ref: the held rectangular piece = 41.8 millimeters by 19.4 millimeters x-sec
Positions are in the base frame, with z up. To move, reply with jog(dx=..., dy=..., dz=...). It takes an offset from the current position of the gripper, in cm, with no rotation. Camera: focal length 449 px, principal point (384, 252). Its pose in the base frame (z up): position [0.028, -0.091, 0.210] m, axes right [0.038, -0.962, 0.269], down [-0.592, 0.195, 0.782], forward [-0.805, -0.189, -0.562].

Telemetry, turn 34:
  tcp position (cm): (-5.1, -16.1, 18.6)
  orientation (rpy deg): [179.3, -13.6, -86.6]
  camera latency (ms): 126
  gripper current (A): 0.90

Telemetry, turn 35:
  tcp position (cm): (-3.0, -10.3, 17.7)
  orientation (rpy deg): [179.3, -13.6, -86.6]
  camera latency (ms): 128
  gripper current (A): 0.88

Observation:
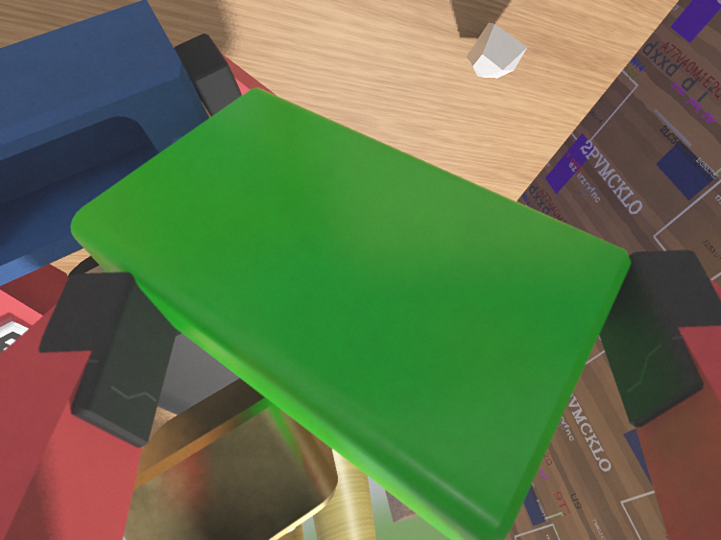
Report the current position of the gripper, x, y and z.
(-3.0, -10.3, 17.7)
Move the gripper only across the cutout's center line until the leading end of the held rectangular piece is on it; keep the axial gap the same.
jog(dx=-0.3, dy=2.4, dz=0.6)
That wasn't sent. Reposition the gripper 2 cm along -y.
jog(dx=0.0, dy=-2.0, dz=0.0)
